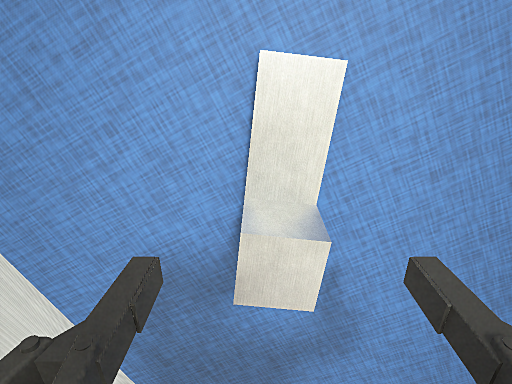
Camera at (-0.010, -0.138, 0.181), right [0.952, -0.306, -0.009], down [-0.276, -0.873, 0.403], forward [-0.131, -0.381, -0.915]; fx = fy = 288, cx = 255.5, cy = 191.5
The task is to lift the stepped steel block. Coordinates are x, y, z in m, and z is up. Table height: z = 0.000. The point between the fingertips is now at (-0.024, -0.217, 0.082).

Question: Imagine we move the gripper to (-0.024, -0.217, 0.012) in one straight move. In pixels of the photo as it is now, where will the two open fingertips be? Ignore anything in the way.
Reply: (195, 198) and (354, 198)

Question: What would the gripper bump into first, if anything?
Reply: Nothing

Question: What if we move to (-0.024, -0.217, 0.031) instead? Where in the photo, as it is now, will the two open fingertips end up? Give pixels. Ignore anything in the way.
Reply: (188, 212) and (364, 212)

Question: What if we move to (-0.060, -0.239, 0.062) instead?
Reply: (129, 292) and (323, 293)

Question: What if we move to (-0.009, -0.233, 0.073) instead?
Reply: (212, 275) and (433, 275)

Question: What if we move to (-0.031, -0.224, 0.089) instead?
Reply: (149, 296) and (398, 296)

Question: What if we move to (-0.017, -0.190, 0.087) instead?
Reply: (146, 215) and (424, 215)

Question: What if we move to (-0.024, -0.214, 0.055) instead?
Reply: (176, 230) and (380, 230)

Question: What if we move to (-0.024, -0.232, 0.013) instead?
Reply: (203, 218) and (359, 218)
